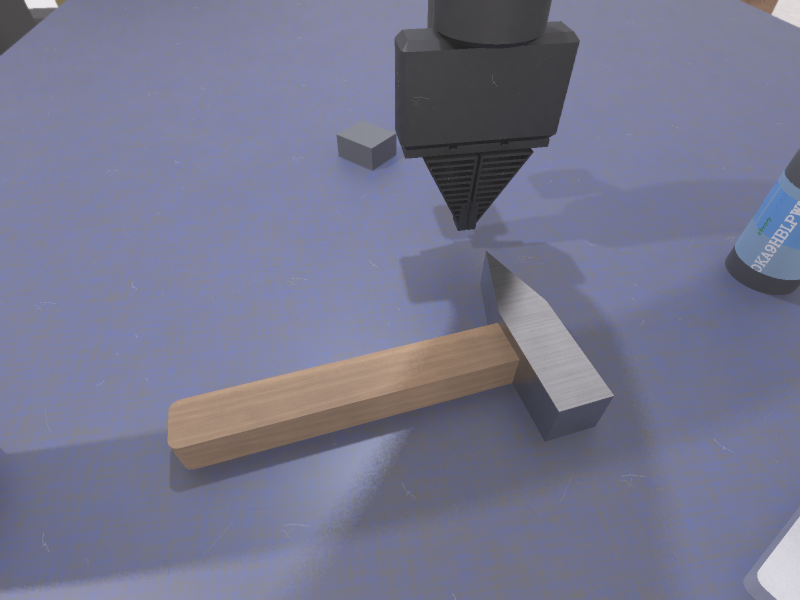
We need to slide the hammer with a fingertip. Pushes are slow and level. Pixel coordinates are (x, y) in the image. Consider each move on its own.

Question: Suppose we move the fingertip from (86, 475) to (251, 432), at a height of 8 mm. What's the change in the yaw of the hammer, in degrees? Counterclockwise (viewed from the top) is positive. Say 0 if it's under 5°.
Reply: 0

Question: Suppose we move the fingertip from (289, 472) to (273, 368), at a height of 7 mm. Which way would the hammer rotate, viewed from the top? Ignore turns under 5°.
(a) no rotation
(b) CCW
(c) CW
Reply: c

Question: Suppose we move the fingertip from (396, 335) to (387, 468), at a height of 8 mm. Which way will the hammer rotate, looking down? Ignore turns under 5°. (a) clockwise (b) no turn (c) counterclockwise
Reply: c

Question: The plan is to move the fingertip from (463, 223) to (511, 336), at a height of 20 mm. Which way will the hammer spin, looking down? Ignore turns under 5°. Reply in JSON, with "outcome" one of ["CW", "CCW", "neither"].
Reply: {"outcome": "neither"}

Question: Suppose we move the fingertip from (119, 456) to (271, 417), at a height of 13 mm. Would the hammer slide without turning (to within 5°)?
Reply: Yes
